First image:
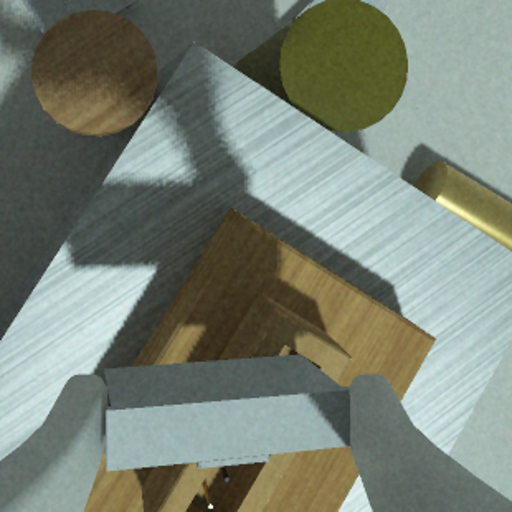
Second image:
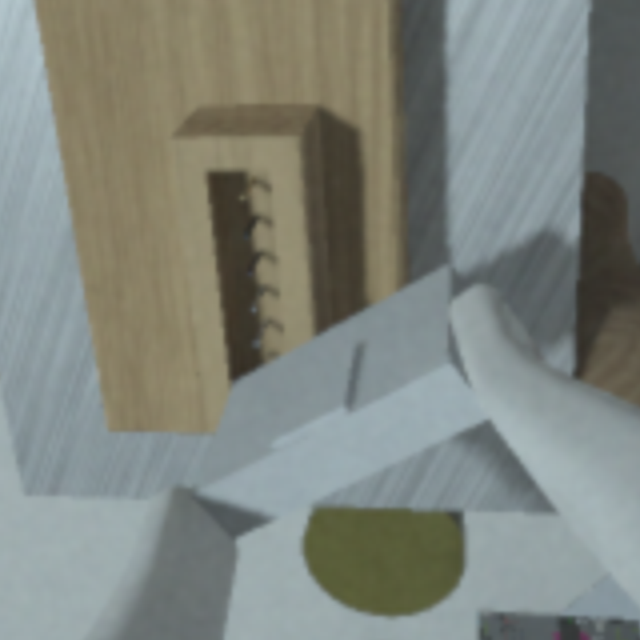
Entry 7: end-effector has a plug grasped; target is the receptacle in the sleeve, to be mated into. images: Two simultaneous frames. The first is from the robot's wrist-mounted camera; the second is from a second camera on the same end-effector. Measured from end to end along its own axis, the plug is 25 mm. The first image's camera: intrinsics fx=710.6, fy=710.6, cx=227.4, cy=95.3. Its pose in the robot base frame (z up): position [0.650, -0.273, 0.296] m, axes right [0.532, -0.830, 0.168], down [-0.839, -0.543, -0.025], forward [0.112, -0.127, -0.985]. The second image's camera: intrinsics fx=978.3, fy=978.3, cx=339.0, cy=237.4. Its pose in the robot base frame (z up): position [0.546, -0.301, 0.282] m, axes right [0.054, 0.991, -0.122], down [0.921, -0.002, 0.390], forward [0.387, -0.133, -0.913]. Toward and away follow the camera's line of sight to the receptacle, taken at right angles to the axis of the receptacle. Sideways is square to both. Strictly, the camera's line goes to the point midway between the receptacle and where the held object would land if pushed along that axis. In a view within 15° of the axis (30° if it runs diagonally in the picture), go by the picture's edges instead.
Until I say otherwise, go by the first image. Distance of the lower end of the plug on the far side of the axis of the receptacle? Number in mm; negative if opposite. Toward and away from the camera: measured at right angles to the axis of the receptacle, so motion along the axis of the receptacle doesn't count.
-16
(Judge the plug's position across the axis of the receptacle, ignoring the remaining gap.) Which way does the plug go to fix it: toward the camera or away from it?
Away from the camera, 16 mm.
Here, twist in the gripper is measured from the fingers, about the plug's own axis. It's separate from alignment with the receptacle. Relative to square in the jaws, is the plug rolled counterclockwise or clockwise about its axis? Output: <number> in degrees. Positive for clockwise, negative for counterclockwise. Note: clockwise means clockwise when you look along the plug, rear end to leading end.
-1
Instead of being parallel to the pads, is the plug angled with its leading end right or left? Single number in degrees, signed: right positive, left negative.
-13
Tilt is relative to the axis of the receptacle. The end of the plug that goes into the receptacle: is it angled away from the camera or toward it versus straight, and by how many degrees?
Away from the camera, 3°
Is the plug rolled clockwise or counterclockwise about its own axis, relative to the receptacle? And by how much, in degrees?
57° clockwise
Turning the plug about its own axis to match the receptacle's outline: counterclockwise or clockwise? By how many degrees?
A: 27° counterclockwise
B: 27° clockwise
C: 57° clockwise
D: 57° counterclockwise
D
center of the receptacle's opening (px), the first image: (251, 443)
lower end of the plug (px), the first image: (205, 383)
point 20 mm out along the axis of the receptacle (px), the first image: (275, 495)
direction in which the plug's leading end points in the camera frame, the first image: [-0.22, 0.10, 0.97]
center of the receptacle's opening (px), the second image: (249, 296)
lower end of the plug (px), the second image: (354, 345)
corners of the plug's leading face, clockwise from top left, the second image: (234, 381), (450, 261), (484, 306), (268, 419)
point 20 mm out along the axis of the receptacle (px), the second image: (218, 365)
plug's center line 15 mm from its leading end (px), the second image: (342, 409)
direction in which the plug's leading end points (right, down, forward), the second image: [0.12, -0.47, 0.87]
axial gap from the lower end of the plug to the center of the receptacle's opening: 3 mm
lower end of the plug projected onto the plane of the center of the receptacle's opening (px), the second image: (356, 334)
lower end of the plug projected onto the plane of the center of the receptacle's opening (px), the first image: (203, 377)
